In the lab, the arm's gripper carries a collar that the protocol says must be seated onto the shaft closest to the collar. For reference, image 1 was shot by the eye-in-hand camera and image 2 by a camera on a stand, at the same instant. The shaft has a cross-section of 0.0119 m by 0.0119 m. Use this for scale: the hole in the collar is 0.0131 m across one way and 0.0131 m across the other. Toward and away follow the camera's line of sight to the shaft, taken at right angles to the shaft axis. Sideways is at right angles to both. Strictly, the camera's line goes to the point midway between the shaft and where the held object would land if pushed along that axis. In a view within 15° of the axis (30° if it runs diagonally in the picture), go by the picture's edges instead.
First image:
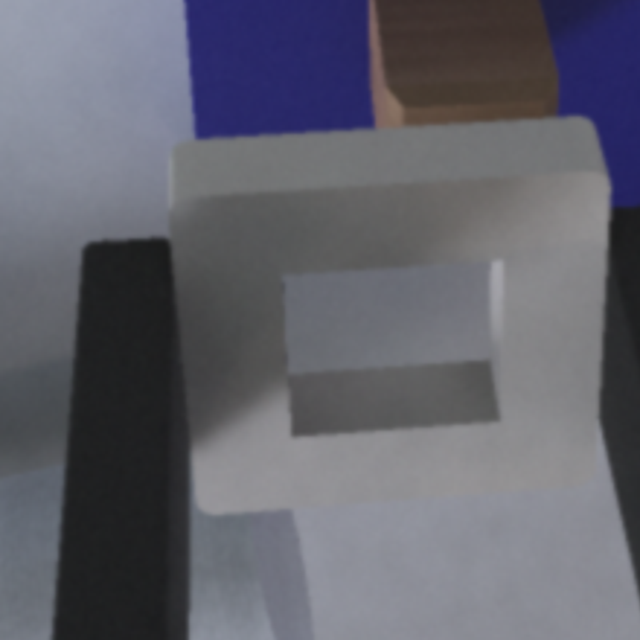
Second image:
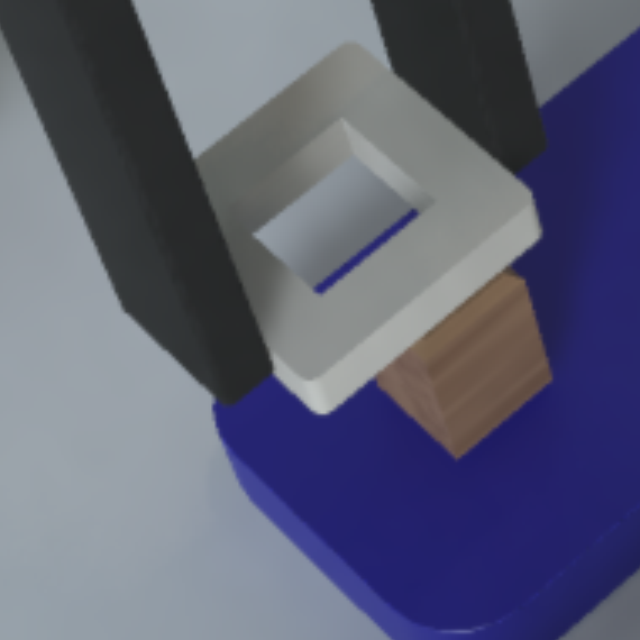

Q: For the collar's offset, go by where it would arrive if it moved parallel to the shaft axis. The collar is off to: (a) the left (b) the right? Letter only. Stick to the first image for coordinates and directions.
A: a
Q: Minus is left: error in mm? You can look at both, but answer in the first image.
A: -6.9 mm
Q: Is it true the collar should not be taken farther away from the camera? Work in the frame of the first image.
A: No
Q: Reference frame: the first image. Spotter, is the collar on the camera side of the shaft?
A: Yes
